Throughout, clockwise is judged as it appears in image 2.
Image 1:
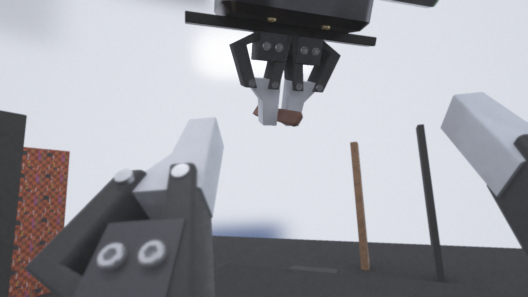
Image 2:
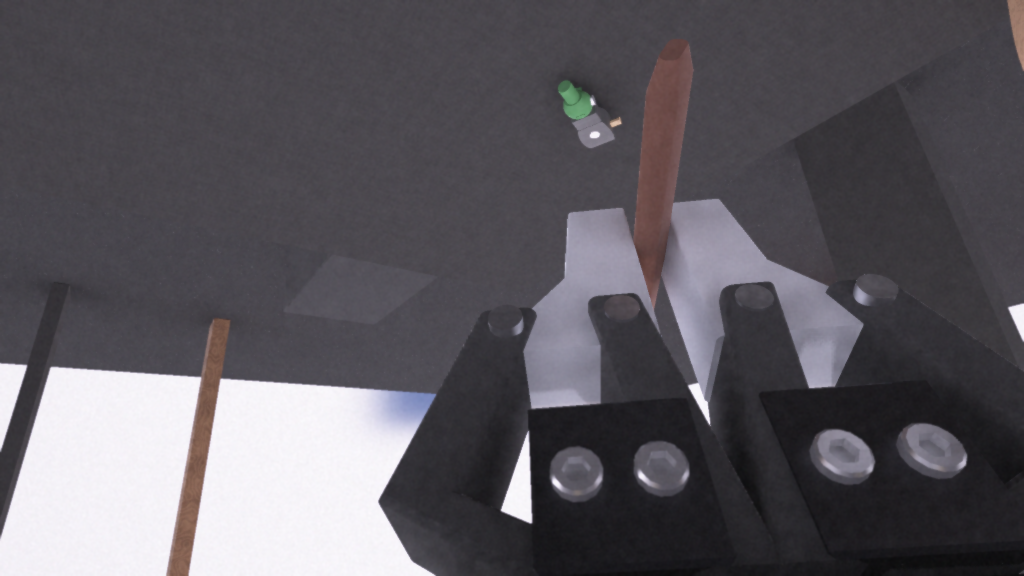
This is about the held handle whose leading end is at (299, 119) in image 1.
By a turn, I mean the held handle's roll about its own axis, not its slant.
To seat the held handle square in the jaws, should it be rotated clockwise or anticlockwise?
Anticlockwise
